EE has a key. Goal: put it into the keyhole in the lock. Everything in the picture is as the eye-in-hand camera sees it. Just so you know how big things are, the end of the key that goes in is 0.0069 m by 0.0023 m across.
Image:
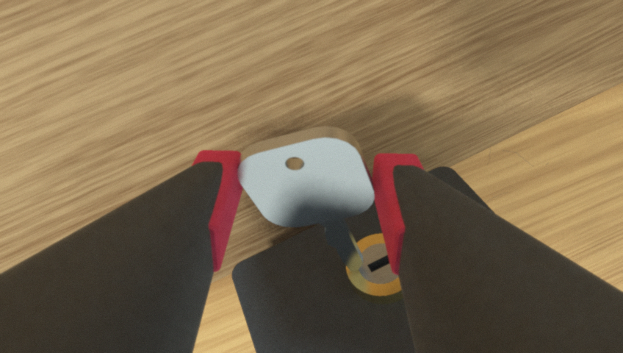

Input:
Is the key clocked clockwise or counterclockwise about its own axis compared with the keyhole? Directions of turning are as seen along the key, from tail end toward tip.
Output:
clockwise
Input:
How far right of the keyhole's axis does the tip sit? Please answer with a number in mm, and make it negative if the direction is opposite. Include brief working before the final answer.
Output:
Tip at [353, 267], keyhole at [380, 263]
Gap along the axis ≈ 0.3 mm
Pushed straight in, it lands at [354, 267]
Its miss has a component of 27.1 px left
Scale that way ≈ 3.57 px/mm
Offset = 27.1 / 3.57 = 7.6 mm
Answer: -7.6
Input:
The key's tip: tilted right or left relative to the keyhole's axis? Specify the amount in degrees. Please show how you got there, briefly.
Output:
Tip at [353, 267]
50 mm back along its center line: [288, 146]
If it were straight, that would be at [316, 141]
The difference has a component of 28.3 px left
At about 4.94 px/mm, that's 28.3 / 4.94 = 5.7 mm
Its tail end leans asin(5.7 / 50) = 7° that way, so its tip points right
Answer: right, 7°
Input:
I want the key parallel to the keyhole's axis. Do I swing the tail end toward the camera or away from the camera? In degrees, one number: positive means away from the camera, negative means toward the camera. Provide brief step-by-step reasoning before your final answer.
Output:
Tip at [353, 267]
50 mm back along its center line: [288, 146]
If it were straight, that would be at [316, 141]
The difference has a component of 2.8 px away from the camera
At about 3.37 px/mm, that's 2.8 / 3.37 = 0.8 mm
Its tail end leans asin(0.8 / 50) = 1° that way, so its tip points toward the camera
Answer: -1
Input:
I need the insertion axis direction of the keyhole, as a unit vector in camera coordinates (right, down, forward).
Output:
[0.22, 0.65, 0.73]
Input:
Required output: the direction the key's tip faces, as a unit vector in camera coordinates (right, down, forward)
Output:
[0.33, 0.63, 0.70]
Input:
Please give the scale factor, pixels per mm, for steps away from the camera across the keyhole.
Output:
3.2
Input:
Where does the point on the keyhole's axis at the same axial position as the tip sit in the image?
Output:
[380, 262]
